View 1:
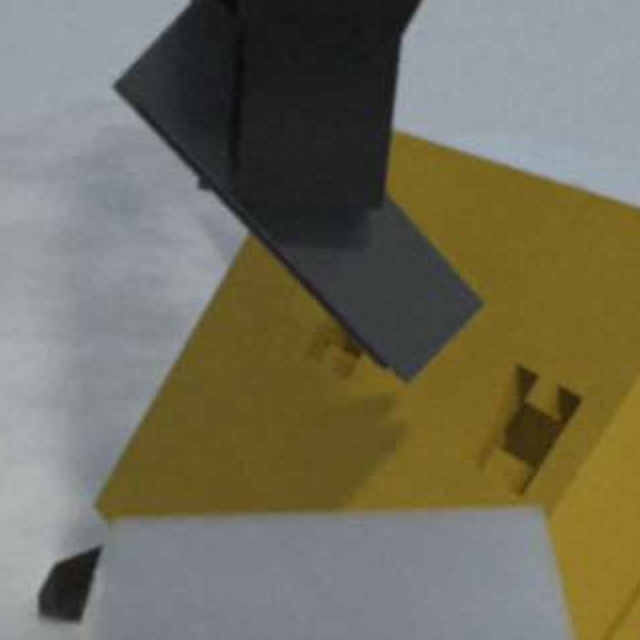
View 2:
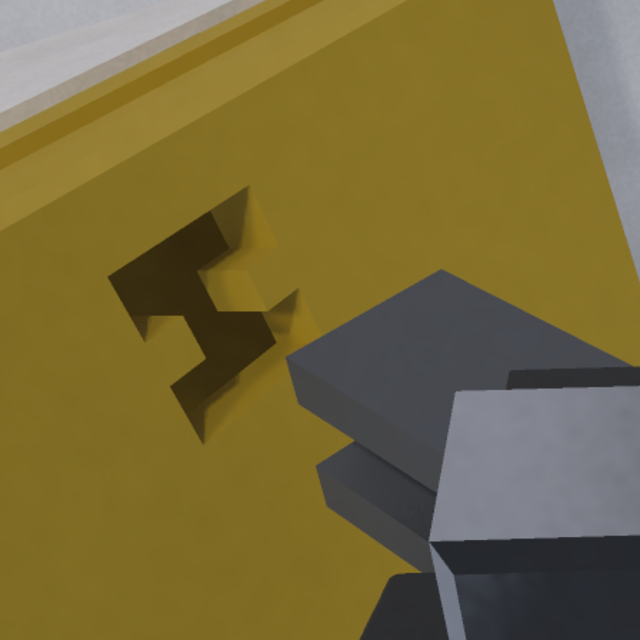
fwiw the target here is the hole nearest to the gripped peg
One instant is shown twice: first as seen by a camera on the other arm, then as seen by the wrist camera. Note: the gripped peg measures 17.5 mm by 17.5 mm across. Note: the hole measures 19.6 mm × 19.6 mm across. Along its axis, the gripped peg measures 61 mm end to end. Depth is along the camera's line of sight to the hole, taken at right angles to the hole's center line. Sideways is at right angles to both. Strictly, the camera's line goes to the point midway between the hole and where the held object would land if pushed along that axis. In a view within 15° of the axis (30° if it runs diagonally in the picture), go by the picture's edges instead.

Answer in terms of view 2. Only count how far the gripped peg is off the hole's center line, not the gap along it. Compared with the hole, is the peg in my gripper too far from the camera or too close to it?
It's too close to the camera.
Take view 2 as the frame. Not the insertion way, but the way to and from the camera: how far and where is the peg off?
1.5 mm too close to the camera
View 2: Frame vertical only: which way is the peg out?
Toward the bottom
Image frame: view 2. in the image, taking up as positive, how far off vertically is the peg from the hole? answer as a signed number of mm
-6.9 mm
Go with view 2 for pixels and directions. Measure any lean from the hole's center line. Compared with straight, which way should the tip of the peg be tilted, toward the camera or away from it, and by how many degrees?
Toward the camera, 3°
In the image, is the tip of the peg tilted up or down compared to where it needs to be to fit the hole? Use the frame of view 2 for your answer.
up
